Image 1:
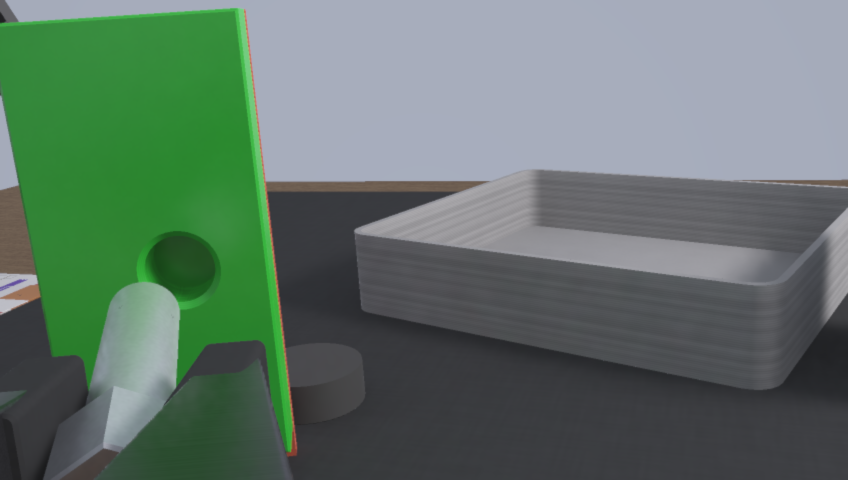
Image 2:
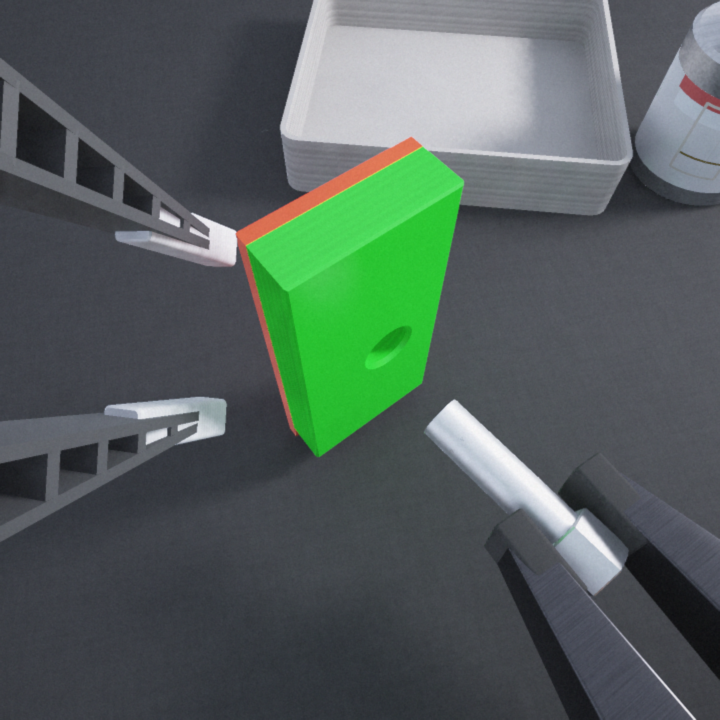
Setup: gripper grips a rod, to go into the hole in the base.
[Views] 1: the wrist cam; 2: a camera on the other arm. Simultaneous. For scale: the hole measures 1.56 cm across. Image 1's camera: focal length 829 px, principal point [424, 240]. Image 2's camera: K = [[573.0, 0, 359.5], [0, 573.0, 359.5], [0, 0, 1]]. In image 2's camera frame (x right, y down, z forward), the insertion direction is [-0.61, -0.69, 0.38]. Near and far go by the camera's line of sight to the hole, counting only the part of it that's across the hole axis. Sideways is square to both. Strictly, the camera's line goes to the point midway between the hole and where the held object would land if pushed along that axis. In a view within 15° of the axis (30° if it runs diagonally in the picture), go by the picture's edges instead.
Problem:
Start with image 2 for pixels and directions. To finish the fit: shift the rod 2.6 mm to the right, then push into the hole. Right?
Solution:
Not yet. Tilt the rod's back end 4° to the left and 8° toward the viewer, pivoting on its tip. Then make that move, and push it straight in.
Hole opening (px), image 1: [179, 270]
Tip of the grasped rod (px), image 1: [144, 313]
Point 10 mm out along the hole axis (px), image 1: [171, 284]
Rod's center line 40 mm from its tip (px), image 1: [128, 424]
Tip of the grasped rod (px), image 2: [439, 416]
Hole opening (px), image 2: [389, 347]
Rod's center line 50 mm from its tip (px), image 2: [575, 546]
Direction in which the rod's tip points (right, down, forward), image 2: [-0.70, -0.67, 0.25]
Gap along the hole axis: 26.4 mm
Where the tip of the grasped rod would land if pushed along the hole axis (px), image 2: [382, 353]
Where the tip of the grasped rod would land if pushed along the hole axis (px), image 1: [167, 274]
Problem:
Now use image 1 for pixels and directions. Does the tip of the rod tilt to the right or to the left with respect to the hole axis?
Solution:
Left
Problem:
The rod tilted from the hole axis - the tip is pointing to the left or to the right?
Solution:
Left
